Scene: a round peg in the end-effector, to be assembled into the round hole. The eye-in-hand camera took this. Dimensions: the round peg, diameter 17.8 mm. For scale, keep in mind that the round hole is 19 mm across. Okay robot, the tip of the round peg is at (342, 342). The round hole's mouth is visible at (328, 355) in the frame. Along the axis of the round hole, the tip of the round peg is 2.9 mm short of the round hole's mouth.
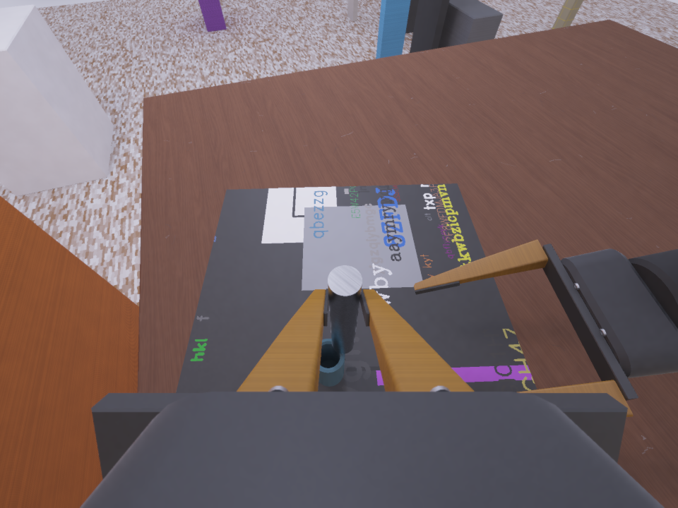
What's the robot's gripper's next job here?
Move the round peg 12 mm to the left and 9 mm nearer to the camera. Then slide it straight in.
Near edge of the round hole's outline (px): (328, 367)
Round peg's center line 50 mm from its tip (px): (343, 318)
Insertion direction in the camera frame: [0.00, 0.57, 0.82]
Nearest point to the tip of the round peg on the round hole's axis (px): (328, 354)
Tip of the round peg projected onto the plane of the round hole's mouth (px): (342, 343)
